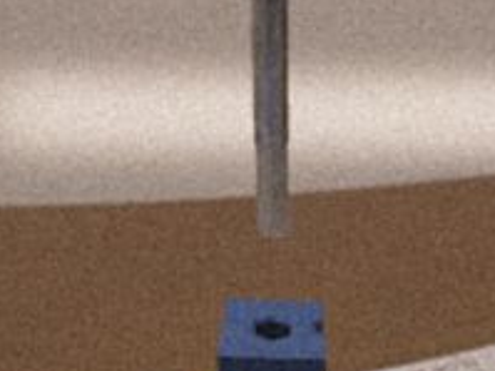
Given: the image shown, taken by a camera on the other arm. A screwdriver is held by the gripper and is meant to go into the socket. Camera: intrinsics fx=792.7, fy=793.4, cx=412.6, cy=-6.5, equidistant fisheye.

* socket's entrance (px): (273, 328)
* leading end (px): (274, 231)
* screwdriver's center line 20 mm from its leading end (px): (270, 46)
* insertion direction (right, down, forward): [-0.05, 0.99, 0.14]
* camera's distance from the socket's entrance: 8.7 cm
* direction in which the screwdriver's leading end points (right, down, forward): [-0.02, 0.99, 0.12]
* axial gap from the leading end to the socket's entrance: 9.8 mm
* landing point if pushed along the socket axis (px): (275, 309)
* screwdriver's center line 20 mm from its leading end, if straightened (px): (275, 47)

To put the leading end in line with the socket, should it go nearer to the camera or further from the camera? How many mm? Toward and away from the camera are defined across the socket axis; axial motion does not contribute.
nearer, 4.0 mm

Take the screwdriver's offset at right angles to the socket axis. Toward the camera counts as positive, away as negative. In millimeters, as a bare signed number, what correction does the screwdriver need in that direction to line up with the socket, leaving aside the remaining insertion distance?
4.0

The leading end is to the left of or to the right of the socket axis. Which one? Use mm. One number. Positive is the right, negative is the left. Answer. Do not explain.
0.3

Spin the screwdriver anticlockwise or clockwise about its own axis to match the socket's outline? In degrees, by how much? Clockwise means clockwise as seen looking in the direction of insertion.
Unclear from this view: somewhere between 5° clockwise and 28° anticlockwise. I'd look again from closer, or from another side.
